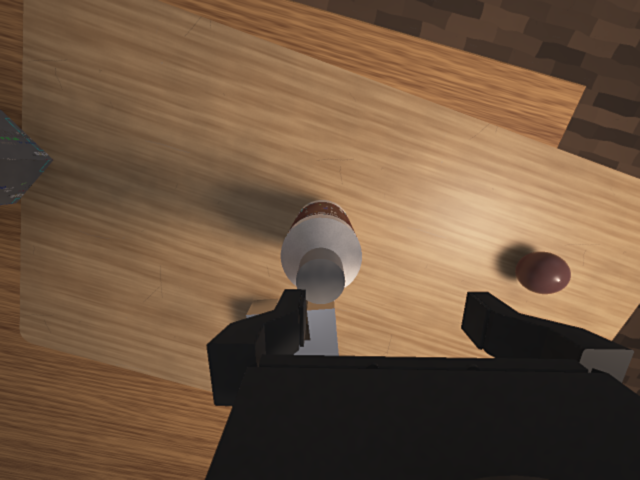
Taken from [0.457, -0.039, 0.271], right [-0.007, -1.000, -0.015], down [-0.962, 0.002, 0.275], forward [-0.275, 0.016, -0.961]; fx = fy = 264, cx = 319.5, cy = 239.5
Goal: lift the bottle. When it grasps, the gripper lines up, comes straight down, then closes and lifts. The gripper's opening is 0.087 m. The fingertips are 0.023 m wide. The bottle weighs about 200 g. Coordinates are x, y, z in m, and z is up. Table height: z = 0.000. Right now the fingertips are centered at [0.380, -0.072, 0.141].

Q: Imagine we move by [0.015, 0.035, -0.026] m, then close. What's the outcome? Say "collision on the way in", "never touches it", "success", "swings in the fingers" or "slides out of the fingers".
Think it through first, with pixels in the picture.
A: Open fingertips: [253, 265] and [389, 267]
Their height above the table: 0.114 m
Way in: clear.
The fingers overlap it by 0.020 m from their tips.
Width at the pads: 0.027 m
Once gripped, the pads press on it head-on.
Weight: about 200 g
Center of mass: [321, 242], 0.001 m horizontally from the middle of where it's gripped
The pads can hold that.
Answer: success

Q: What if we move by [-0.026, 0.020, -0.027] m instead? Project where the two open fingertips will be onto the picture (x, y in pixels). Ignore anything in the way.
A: [280, 320] and [408, 322]

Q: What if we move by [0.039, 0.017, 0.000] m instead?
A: [271, 240] and [440, 242]

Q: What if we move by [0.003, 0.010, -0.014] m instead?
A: [290, 291] and [435, 293]

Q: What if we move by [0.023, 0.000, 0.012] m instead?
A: [303, 277] and [482, 280]
